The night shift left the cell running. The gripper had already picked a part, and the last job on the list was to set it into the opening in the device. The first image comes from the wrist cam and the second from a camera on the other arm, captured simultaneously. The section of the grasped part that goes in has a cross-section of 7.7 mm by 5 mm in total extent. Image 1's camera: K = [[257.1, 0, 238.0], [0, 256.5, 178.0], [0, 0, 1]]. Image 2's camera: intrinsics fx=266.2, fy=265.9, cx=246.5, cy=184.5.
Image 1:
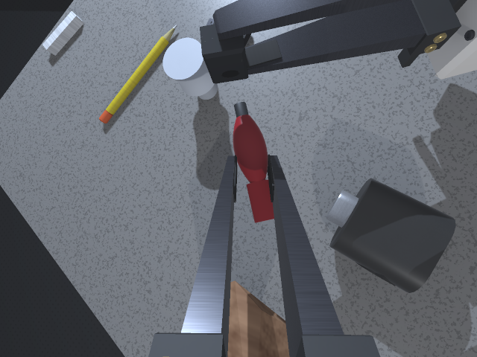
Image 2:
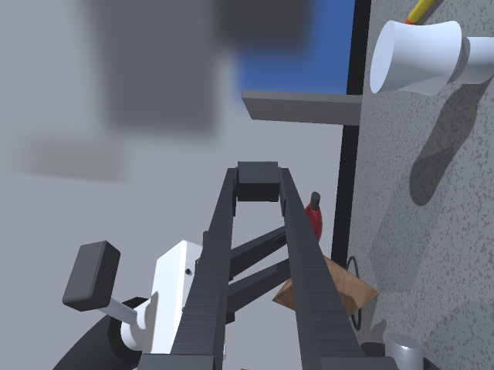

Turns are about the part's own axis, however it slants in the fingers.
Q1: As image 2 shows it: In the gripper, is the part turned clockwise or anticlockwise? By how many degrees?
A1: 1.2° clockwise
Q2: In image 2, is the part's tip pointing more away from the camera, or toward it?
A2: toward
